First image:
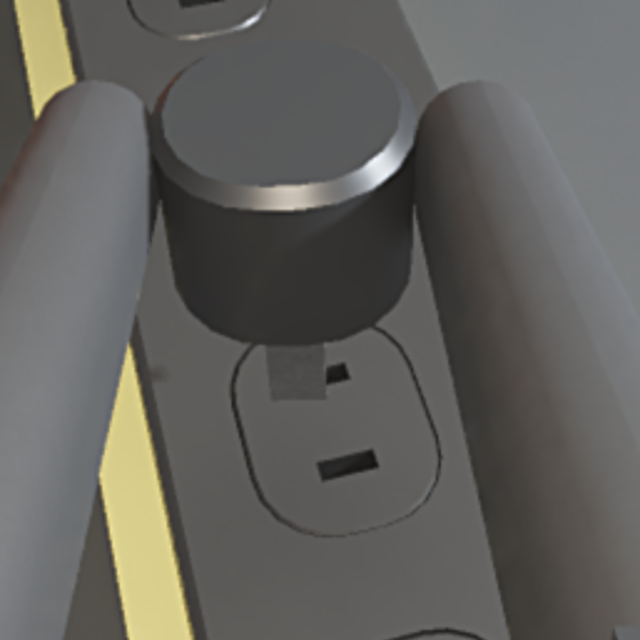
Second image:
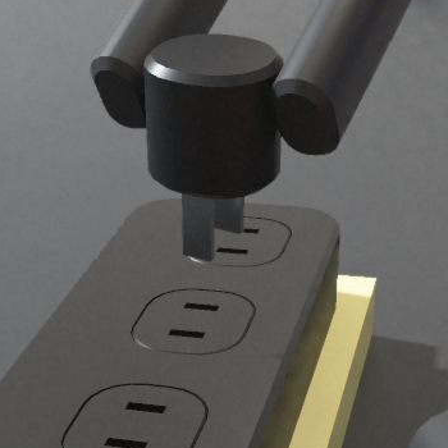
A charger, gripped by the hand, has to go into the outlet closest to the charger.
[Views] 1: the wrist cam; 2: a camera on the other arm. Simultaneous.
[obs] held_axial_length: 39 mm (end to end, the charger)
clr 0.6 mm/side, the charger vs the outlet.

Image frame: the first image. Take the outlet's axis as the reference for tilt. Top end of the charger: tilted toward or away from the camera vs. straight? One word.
away
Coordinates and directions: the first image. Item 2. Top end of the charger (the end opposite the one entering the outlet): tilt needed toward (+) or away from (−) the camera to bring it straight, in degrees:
4.3°
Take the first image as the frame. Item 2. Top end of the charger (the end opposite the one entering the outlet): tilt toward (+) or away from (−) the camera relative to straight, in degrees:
-4.3°
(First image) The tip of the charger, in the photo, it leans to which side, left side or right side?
right
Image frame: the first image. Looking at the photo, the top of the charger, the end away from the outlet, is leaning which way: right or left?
left
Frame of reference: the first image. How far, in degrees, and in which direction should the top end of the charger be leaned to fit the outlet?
3.1° to the right
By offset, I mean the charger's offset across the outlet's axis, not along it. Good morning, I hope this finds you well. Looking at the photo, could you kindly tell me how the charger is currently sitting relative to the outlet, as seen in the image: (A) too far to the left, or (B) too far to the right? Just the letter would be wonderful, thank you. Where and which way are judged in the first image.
A
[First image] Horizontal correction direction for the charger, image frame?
right
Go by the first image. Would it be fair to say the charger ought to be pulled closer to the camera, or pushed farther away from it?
pushed
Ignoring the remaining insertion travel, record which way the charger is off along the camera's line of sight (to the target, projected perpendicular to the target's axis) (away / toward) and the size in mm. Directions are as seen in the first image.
Toward, 0.8 mm
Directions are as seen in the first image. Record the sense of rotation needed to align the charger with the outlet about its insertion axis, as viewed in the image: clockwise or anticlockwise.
anticlockwise
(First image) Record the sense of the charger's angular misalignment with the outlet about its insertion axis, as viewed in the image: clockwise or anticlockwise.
clockwise
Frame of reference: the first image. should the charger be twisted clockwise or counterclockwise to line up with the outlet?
counterclockwise
